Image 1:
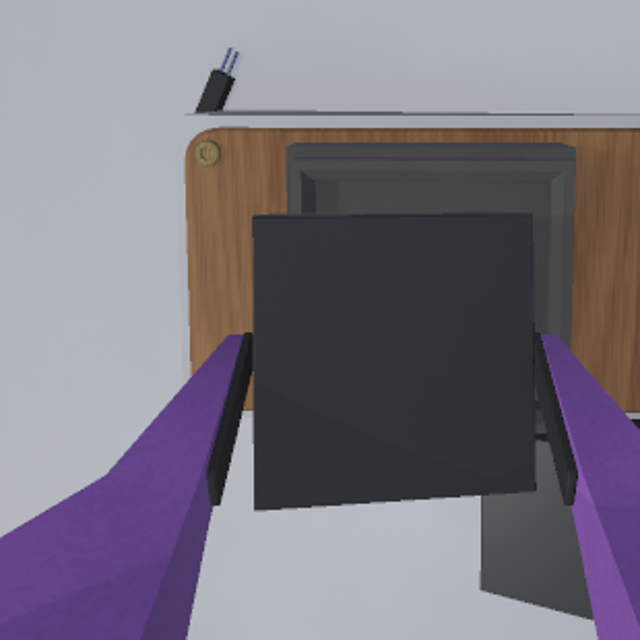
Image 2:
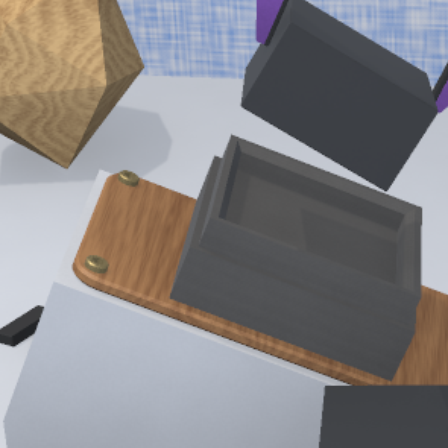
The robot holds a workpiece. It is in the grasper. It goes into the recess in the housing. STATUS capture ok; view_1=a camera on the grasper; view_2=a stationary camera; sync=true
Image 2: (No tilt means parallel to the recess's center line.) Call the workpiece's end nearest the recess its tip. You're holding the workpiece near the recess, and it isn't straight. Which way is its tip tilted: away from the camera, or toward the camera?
toward
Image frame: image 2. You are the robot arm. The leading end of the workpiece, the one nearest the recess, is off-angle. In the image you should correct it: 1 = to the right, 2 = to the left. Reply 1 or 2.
1
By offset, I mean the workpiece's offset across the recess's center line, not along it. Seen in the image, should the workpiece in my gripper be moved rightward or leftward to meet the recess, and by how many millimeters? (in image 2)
Rightward, 10.2 mm
